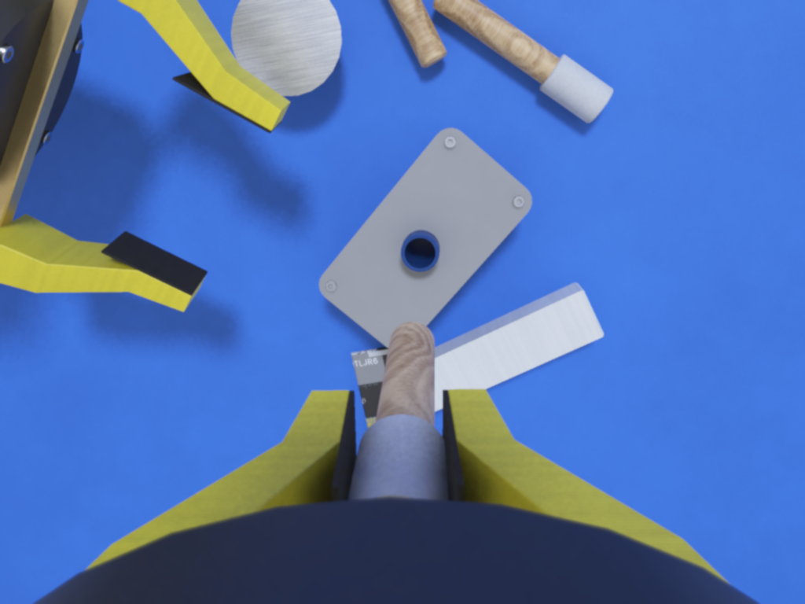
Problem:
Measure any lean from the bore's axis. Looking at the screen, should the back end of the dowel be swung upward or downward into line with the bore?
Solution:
upward
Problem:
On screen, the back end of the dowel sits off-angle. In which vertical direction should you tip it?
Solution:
Up
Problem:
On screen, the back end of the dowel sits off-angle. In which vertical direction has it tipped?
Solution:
Down
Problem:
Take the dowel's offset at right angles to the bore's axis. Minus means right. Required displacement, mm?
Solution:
1.9 mm
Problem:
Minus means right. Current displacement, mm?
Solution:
-1.9 mm
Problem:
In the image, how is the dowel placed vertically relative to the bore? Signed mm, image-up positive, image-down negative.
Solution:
-6.1 mm
